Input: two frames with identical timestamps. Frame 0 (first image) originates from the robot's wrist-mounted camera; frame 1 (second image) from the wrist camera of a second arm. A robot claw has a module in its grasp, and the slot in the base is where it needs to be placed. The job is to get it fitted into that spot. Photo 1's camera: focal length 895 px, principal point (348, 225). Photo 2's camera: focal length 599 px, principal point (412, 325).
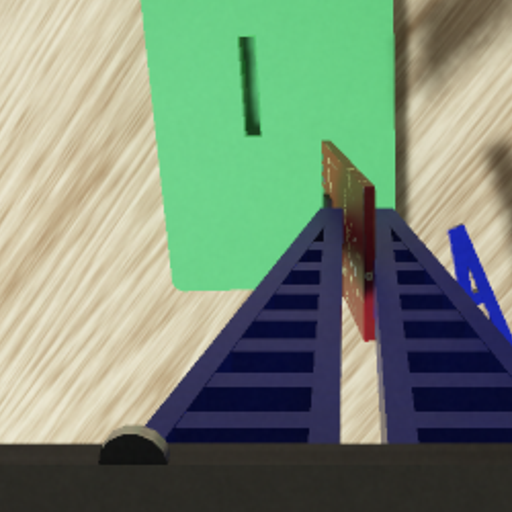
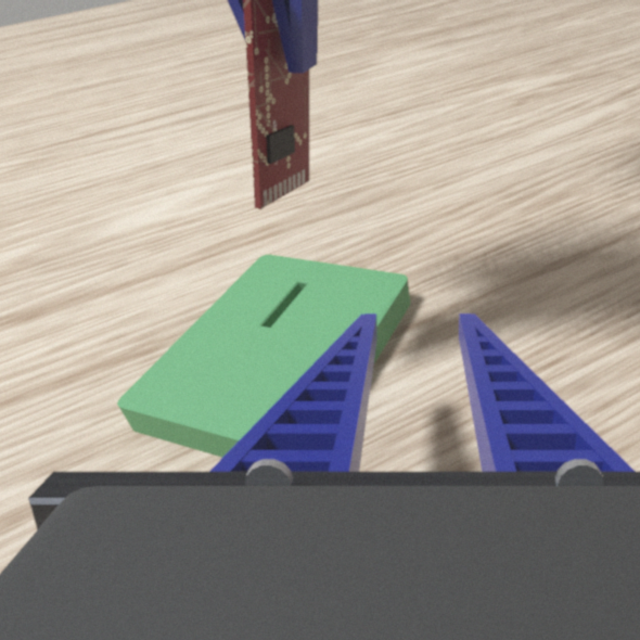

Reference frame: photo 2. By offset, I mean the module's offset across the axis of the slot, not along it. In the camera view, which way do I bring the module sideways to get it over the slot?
To the left

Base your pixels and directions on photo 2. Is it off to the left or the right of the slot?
right

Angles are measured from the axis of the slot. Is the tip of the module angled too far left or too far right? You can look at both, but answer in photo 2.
Too far left

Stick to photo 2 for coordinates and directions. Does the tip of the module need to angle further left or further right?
Further right

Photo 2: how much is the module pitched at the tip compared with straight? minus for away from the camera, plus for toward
+2°

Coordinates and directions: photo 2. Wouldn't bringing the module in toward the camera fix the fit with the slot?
No
